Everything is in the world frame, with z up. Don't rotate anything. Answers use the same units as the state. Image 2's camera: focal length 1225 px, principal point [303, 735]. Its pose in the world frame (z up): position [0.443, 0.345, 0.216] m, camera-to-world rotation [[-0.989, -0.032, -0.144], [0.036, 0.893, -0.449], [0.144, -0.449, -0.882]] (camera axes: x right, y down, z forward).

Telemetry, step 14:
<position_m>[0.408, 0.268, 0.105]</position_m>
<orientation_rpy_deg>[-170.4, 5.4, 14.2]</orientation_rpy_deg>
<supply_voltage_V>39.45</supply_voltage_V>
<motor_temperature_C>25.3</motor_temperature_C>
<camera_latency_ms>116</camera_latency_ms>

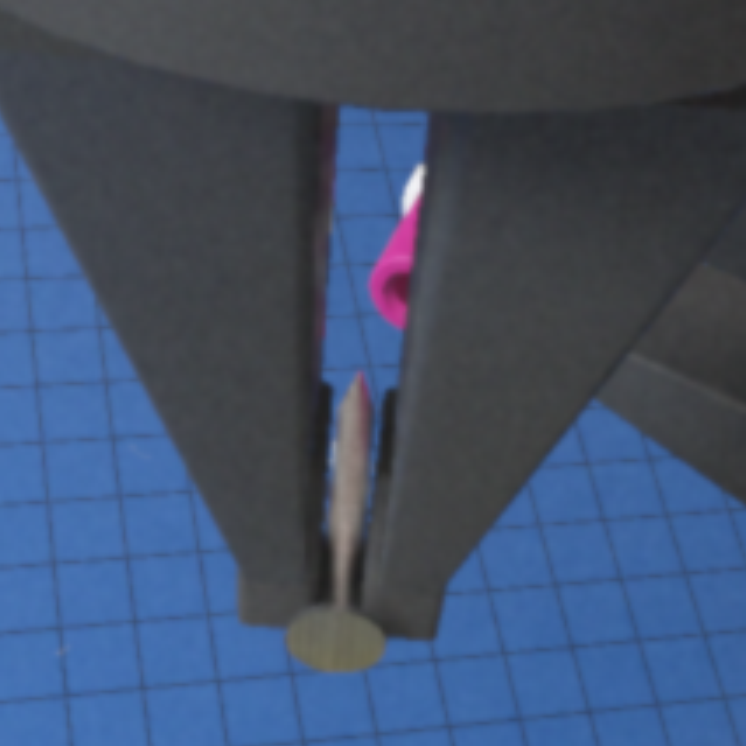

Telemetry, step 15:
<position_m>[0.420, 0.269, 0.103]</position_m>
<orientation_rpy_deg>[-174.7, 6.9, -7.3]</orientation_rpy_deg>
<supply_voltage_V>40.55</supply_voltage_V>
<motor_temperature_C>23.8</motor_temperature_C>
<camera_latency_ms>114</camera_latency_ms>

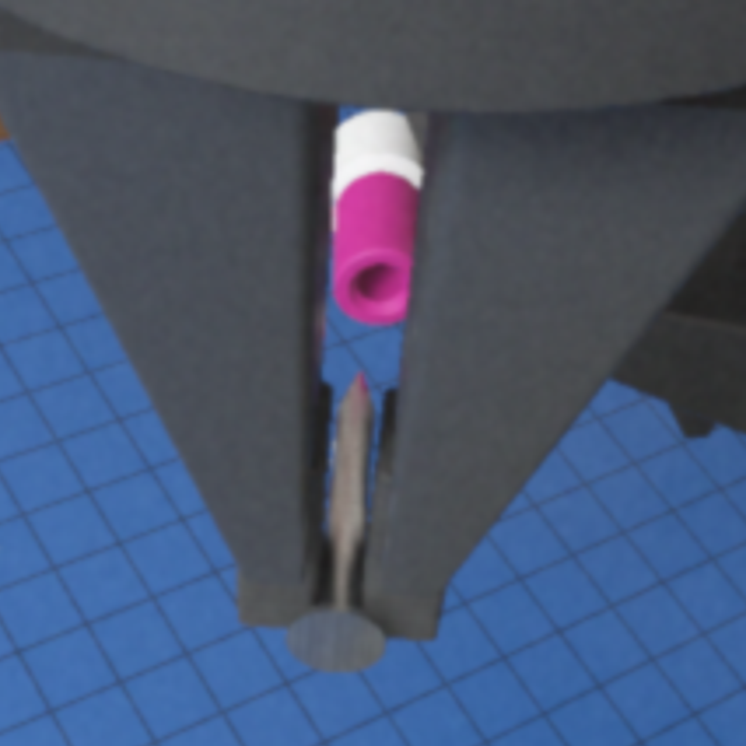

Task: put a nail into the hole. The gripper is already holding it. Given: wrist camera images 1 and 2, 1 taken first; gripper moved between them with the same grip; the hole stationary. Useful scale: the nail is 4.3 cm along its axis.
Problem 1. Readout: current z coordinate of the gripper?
0.103 m

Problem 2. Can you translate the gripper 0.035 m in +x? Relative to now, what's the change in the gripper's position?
[0.035, 0.000, 0.000]

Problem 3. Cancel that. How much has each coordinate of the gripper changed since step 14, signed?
[0.012, 0.001, -0.002]
